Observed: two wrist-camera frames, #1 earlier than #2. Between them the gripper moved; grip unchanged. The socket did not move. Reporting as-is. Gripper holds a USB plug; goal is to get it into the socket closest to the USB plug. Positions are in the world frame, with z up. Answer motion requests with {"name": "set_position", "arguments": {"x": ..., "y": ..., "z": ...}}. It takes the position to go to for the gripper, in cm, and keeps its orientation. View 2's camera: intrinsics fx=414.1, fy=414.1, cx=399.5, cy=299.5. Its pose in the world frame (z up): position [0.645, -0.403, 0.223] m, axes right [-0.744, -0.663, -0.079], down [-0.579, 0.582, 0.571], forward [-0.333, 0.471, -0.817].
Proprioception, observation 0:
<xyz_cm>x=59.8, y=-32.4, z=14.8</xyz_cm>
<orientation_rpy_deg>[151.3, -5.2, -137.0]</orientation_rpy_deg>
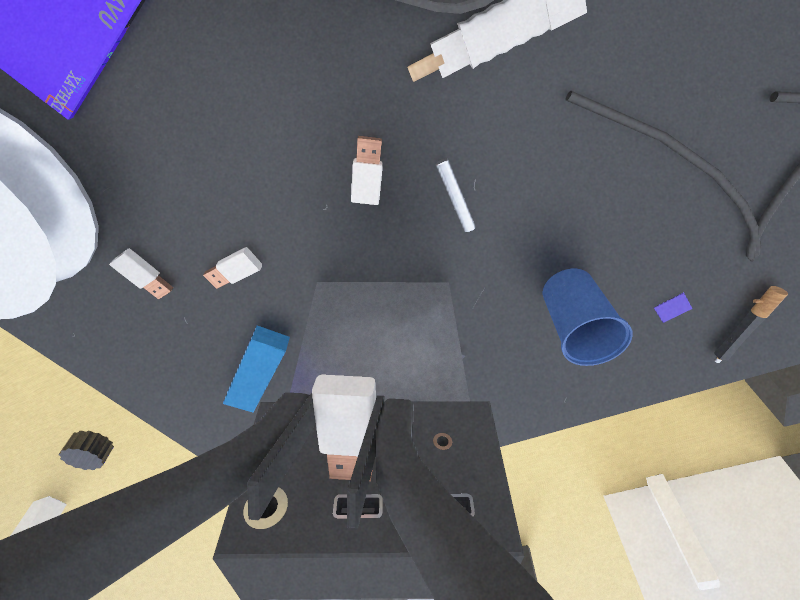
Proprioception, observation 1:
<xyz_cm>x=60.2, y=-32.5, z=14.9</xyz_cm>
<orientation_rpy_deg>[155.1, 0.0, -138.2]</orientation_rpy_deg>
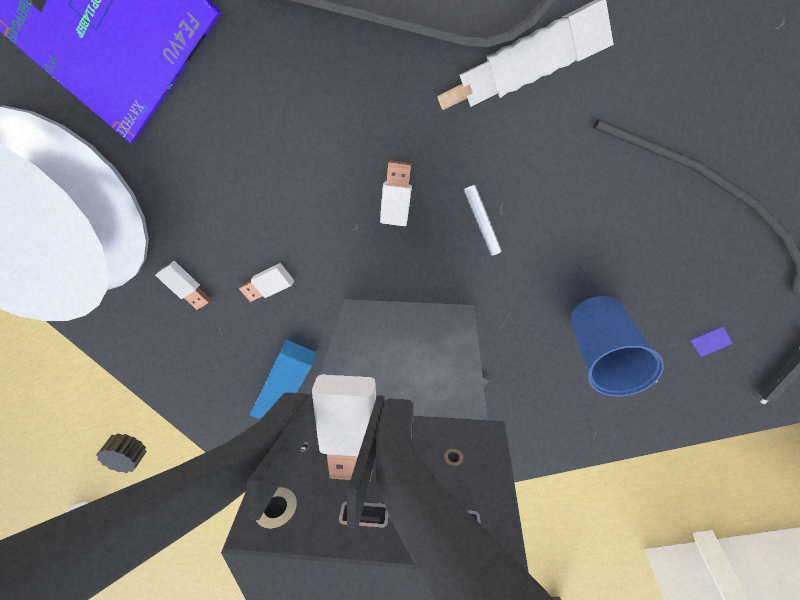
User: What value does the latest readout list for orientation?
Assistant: [155.1, 0.0, -138.2]
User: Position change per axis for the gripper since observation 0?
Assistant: x=0.4, y=-0.1, z=0.1
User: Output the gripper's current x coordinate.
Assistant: 60.2
